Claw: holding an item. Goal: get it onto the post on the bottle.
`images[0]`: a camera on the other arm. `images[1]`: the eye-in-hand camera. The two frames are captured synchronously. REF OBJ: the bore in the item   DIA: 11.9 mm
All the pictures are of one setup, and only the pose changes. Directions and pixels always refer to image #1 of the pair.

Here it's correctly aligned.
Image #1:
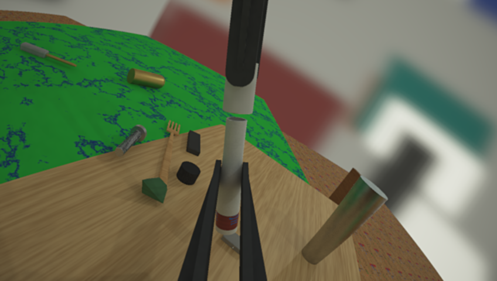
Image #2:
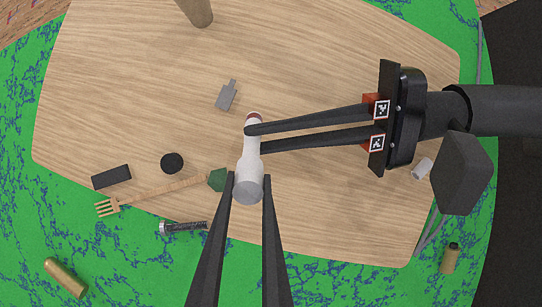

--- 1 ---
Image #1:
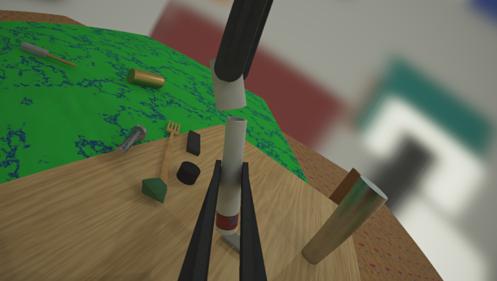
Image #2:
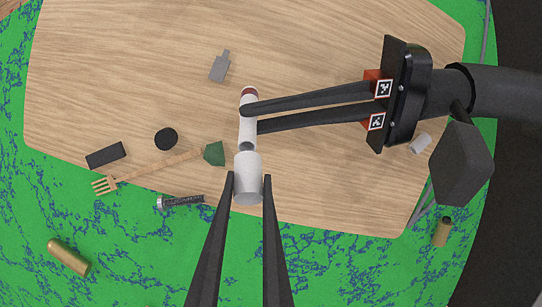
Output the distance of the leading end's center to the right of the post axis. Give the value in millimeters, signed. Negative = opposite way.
-3

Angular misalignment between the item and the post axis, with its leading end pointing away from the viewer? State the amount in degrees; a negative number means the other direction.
+1

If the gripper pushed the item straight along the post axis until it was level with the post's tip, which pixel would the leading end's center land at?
(230, 118)

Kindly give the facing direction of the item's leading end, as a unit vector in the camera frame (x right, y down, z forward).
[0.12, 0.94, 0.31]

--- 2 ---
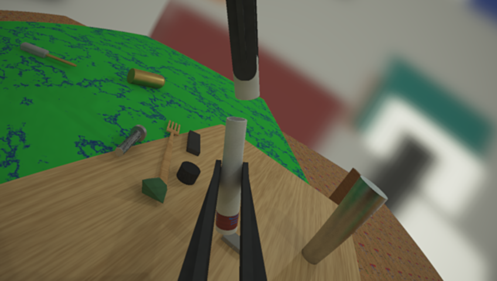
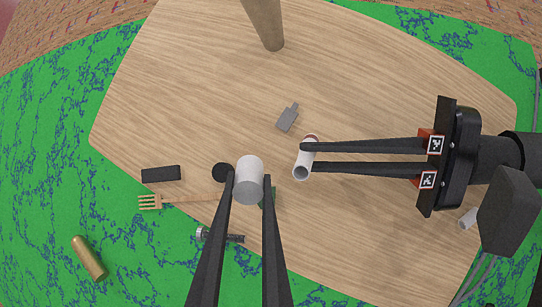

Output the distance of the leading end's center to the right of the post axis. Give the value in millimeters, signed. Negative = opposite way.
+5

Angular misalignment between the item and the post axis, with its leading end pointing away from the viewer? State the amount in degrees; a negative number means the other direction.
+16

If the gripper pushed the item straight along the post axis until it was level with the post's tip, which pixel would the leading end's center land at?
(245, 111)

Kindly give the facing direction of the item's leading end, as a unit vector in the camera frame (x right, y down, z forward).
[0.06, 0.84, 0.54]

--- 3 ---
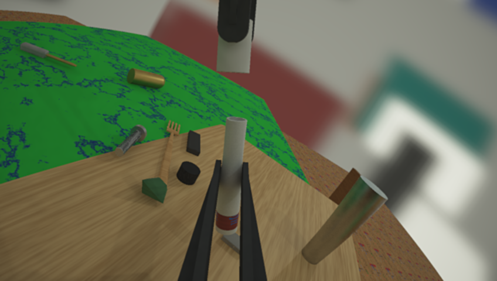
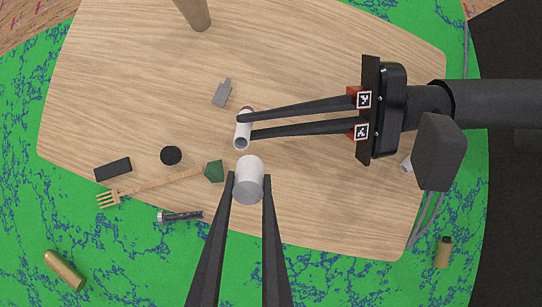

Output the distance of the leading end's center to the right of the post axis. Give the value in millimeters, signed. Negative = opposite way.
-5

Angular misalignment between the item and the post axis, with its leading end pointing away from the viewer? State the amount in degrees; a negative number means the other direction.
0

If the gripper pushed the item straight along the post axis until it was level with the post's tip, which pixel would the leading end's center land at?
(227, 120)

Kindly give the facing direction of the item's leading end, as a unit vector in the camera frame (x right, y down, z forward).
[-0.07, 0.95, 0.29]

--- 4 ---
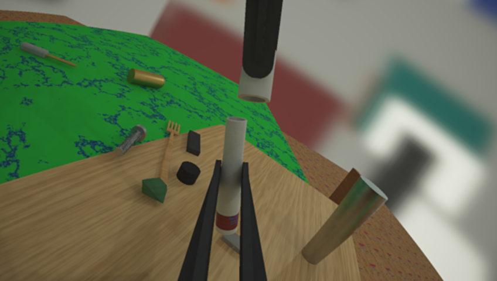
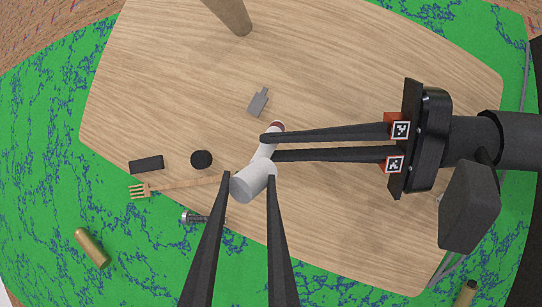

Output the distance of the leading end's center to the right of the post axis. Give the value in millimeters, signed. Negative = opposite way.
+8

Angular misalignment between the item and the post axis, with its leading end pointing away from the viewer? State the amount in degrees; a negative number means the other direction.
-18

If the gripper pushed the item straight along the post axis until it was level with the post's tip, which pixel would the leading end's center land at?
(250, 124)

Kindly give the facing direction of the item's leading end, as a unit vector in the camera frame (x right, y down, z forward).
[-0.15, 0.99, -0.02]

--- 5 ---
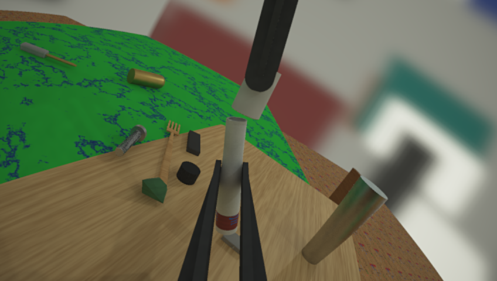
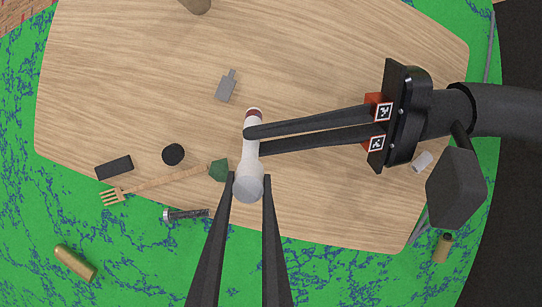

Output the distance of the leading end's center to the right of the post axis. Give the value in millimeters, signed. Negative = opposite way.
+4

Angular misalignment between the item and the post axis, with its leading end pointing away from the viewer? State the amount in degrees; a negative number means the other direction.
+1

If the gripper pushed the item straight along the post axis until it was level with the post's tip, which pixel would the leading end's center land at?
(244, 120)

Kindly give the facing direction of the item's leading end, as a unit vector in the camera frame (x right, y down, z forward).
[-0.43, 0.86, 0.29]
